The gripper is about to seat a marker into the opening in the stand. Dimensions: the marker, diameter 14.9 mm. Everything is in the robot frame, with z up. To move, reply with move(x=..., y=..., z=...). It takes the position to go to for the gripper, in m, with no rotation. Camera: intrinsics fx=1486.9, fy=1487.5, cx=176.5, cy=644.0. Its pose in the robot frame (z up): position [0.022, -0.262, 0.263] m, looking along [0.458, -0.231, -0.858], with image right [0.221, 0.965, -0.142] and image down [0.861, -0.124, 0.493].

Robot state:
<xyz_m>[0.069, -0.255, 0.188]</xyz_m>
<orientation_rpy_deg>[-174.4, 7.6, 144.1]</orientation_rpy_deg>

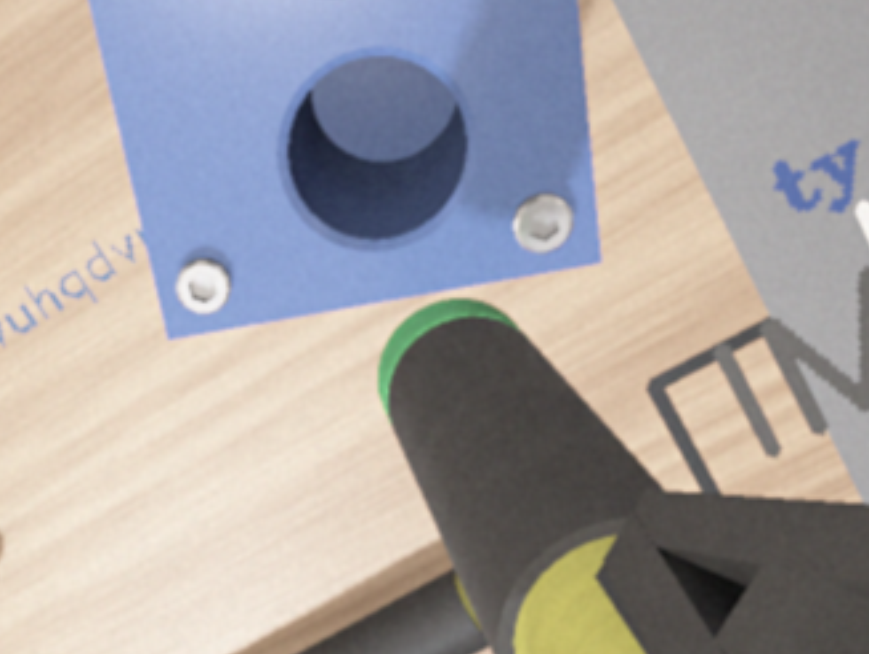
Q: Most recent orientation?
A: [-174.4, 7.6, 144.1]
